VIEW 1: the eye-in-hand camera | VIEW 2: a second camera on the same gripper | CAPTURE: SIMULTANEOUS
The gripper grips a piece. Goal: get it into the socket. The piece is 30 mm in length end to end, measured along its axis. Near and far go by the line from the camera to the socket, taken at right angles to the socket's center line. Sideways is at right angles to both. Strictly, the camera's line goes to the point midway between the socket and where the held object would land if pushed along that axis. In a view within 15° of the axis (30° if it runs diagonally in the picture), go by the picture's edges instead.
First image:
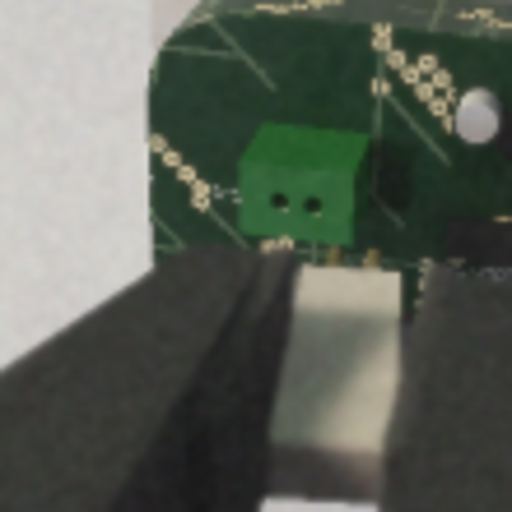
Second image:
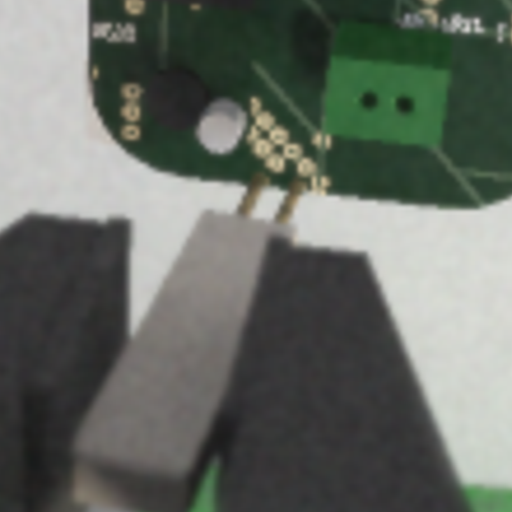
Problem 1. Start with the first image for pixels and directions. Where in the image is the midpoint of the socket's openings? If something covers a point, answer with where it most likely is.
x=296, y=204

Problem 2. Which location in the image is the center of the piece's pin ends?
x=355, y=254

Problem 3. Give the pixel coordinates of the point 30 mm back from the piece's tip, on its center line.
x=330, y=471

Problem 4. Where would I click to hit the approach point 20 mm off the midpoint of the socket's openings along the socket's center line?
x=230, y=336

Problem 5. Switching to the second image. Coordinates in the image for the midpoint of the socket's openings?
x=385, y=102

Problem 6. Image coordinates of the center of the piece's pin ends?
x=278, y=183

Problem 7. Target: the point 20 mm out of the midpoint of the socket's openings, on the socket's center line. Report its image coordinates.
x=366, y=228

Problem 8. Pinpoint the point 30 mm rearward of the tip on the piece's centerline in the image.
x=128, y=486

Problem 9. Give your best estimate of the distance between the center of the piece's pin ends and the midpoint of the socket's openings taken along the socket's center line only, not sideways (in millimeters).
10.9 mm

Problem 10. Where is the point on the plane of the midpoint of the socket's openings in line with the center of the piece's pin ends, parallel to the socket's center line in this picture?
x=297, y=119

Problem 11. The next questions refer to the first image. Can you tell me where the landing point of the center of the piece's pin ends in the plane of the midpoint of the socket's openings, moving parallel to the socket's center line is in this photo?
x=380, y=189

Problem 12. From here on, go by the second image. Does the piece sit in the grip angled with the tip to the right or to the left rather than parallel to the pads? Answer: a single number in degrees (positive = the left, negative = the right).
-7

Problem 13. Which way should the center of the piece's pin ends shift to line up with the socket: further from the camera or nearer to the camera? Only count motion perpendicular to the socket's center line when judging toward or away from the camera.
Nearer

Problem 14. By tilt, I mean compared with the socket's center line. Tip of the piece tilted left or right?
Right

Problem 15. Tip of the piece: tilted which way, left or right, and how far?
6° to the right

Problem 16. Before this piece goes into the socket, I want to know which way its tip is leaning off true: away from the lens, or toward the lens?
Toward the lens

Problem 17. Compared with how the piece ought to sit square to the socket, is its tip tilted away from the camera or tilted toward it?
Toward it

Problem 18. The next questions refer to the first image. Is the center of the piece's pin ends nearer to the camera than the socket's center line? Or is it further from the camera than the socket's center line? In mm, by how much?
Nearer, 4.0 mm

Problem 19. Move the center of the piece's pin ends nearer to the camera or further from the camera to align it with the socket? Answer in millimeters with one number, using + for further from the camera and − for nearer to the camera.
4.0
